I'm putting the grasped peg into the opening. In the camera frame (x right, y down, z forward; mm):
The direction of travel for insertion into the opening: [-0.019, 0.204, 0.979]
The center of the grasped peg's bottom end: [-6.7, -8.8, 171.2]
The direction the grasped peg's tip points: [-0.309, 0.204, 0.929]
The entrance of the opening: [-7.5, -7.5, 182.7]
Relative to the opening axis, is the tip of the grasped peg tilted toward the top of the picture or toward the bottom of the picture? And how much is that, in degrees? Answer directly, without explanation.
down, 0.6 degrees

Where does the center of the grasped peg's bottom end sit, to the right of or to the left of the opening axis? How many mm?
right, 0.6 mm

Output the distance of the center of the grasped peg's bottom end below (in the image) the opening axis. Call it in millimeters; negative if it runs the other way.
1.2

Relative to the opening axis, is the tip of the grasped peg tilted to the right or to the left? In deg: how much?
left, 16.9 degrees
